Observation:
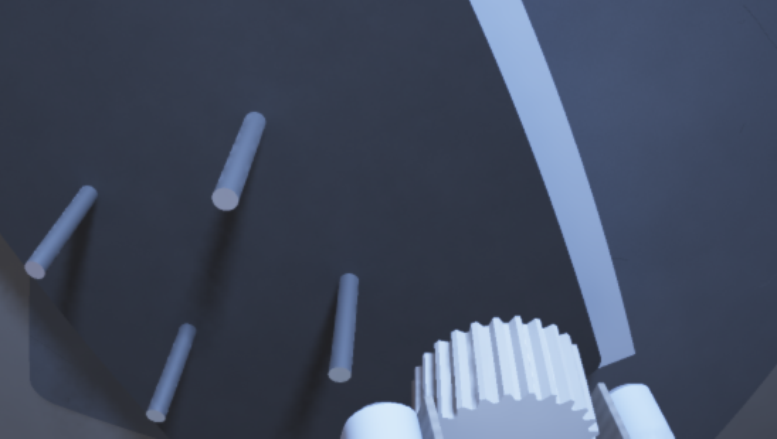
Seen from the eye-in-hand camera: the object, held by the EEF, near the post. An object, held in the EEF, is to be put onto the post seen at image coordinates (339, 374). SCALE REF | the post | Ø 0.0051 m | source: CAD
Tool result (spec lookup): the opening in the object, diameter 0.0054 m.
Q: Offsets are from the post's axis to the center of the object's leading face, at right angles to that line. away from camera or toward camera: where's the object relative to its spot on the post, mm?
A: toward camera, 23.7 mm

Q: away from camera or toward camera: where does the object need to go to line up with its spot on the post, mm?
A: away from camera, 23.7 mm

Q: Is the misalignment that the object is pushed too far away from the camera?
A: No

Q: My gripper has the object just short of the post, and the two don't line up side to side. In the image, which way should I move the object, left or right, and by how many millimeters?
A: Left, 30.7 mm

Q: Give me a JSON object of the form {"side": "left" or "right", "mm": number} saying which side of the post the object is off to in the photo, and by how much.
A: {"side": "right", "mm": 30.7}
